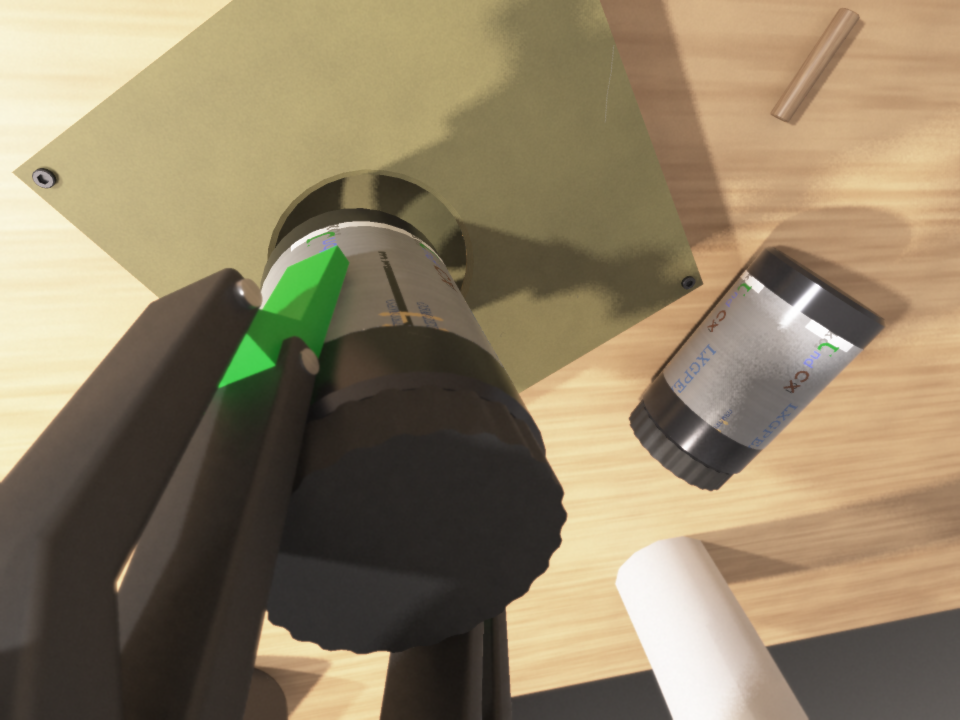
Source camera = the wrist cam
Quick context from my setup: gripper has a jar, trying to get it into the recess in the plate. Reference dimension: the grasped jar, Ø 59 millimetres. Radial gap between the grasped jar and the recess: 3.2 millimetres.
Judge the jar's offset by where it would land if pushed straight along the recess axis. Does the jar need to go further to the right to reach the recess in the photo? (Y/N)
Y
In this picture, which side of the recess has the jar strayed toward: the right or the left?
It has strayed toward the left.
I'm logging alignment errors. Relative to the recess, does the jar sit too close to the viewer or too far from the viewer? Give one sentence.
It sits too far from the viewer.
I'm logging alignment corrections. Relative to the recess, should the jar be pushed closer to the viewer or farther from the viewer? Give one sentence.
It should be pushed closer to the viewer.
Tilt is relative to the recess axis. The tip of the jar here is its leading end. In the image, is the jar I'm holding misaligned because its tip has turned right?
No
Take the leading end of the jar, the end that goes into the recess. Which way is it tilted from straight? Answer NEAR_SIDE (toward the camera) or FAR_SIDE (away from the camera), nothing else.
FAR_SIDE
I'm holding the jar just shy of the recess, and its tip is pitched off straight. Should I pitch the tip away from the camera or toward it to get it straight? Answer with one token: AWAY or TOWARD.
TOWARD
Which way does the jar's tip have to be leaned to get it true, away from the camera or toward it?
Toward
